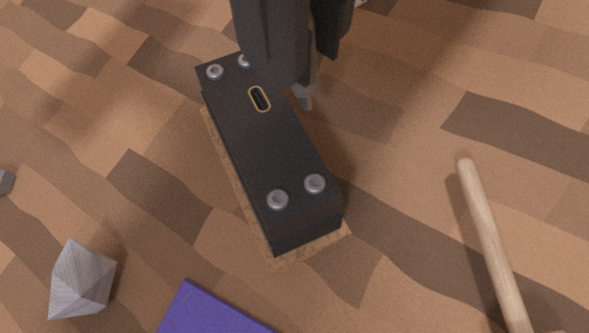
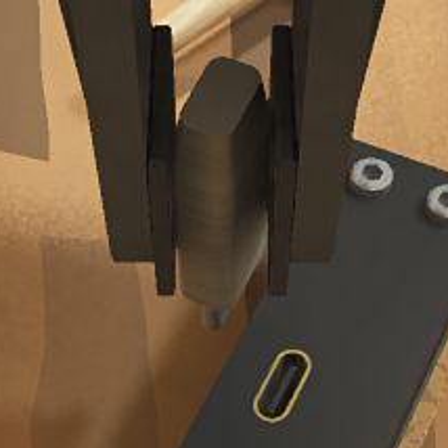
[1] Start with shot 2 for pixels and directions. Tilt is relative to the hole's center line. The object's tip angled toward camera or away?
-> away

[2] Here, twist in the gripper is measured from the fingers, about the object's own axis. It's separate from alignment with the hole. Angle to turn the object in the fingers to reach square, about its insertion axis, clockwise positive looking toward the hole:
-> -25°

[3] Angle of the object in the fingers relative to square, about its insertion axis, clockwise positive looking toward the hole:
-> +25°

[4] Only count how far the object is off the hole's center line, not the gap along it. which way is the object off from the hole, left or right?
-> left

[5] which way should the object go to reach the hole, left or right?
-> right

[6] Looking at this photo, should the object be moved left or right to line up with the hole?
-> It should be moved right.

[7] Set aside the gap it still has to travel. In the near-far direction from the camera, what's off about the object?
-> It's too far from the camera.

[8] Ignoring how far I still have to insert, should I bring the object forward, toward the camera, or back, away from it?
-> I should bring it forward.

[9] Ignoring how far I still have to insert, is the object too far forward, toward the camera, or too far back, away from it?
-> It's too far back.
